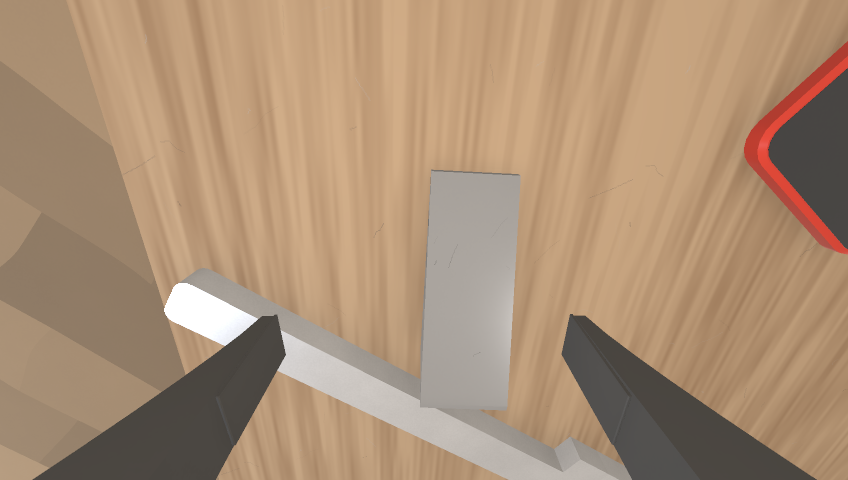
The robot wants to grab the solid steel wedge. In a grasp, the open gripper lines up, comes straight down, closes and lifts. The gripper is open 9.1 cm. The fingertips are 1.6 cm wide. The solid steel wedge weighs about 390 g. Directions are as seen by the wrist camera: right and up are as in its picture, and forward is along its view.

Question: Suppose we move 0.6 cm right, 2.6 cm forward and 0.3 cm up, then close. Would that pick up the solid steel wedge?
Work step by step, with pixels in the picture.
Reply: Open fingertips: (326, 307) and (552, 307)
Their height above the table: 1.2 cm
Way in: clear.
The fingers overlap it by 1.4 cm from their tips.
Width at the pads: 3.2 cm
Once gripped, the pads press on it head-on.
Weight: about 390 g
Center of mass: (464, 308), 0.0 cm horizontally from the middle of where it's gripped
The pads can hold that.
Answer: Yes.
